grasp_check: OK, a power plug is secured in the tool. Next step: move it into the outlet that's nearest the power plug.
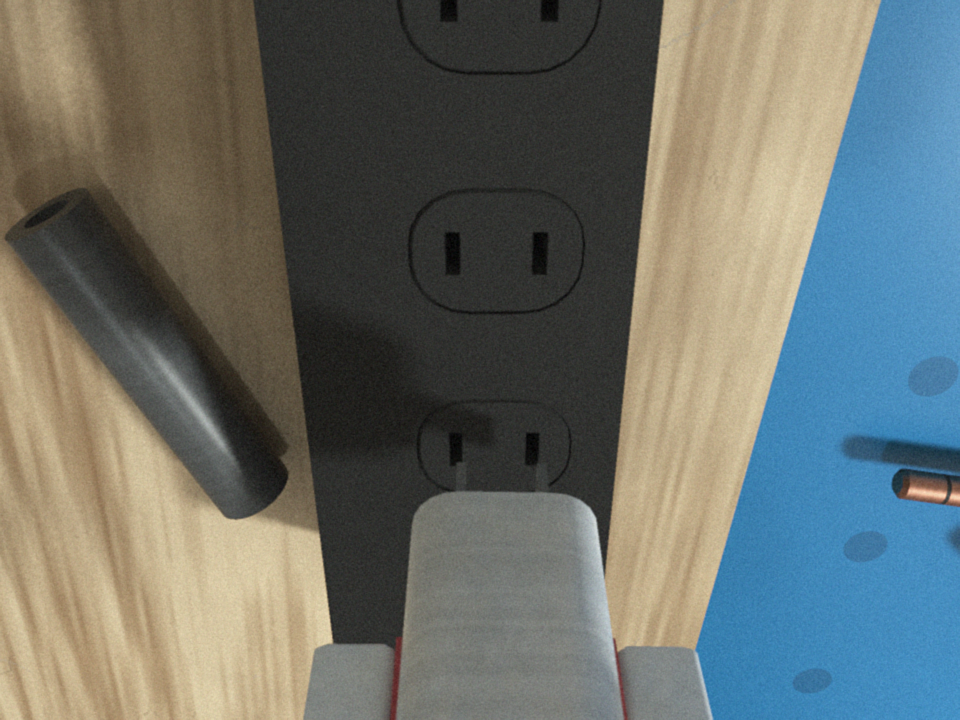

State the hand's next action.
Move the power plug 1 mm left. Then slide it straight in.
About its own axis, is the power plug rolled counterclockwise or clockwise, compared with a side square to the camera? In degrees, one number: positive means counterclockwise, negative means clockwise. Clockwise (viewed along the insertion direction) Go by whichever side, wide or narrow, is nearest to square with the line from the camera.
-3
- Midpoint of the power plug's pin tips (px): (500, 476)
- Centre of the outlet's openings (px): (493, 449)
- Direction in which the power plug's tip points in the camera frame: [0.00, -0.56, 0.83]
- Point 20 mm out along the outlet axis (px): (496, 534)
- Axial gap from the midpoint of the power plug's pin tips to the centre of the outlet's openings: 7 mm
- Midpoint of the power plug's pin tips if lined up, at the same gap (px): (494, 478)
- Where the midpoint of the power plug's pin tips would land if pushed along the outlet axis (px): (499, 447)
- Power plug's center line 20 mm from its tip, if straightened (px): (504, 569)
